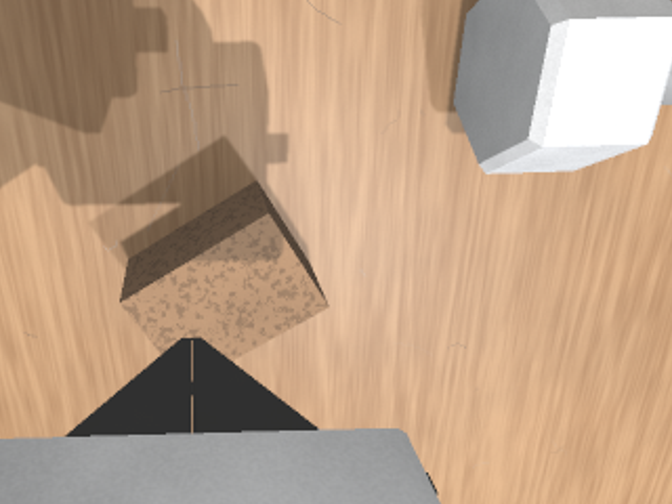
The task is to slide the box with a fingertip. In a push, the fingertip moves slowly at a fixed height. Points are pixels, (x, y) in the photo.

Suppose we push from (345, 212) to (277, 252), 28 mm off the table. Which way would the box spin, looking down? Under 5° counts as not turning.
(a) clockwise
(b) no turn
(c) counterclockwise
b
